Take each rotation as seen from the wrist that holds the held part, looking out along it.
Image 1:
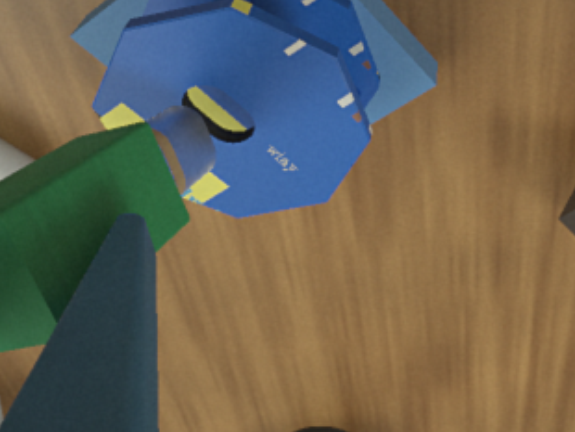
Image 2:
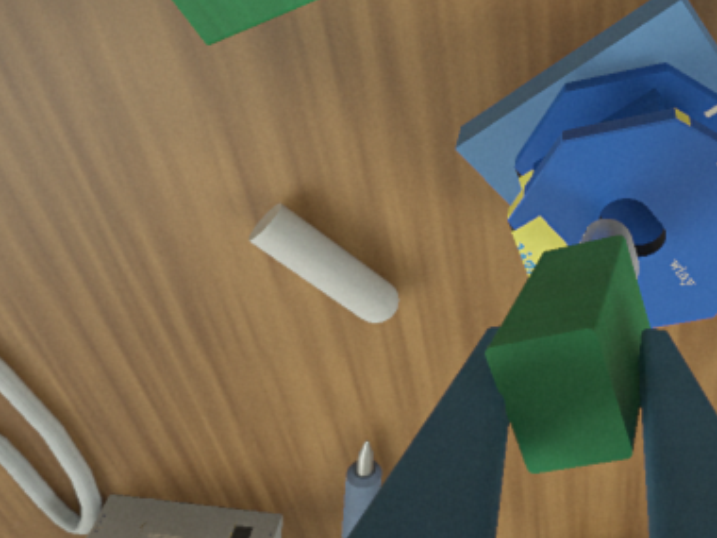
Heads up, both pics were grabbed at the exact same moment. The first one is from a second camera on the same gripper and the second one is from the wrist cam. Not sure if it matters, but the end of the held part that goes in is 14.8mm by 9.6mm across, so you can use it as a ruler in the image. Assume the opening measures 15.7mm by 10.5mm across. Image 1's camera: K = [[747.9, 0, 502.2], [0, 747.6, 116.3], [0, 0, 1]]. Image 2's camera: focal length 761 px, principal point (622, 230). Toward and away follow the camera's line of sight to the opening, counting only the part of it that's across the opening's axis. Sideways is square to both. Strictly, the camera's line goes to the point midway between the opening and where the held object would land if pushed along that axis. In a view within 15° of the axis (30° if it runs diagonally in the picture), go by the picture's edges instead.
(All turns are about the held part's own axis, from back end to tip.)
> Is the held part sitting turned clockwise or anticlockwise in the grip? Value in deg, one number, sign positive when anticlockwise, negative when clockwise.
18
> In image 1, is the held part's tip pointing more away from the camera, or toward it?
away
